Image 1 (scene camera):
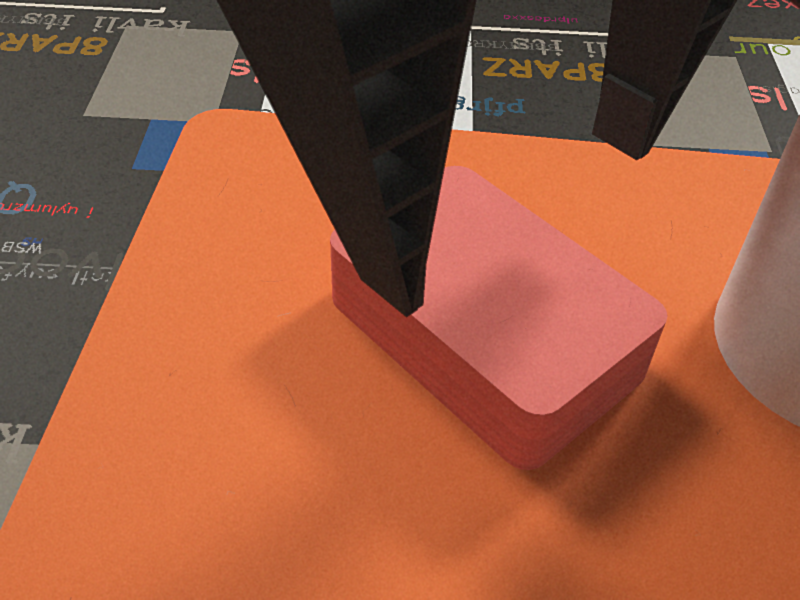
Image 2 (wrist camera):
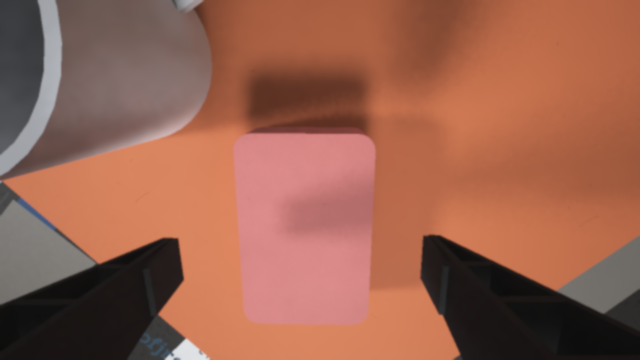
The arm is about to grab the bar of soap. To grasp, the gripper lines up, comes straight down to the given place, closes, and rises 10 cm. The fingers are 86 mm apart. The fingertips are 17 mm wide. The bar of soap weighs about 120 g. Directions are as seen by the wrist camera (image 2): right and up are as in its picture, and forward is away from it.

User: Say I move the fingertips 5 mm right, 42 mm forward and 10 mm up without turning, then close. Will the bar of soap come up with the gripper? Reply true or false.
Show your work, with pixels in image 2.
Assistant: Open fingertips: [227, 218] and [404, 216]
Their height above the table: 12 mm
Way in: clear.
The fingers overlap it by 15 mm from their tips.
Width at the pads: 59 mm
Once gripped, the pads press on it head-on.
Weight: about 120 g
Center of mass: [306, 224], 3 mm horizontally from the middle of where it's gripped
The pads can hold that.
Answer: true
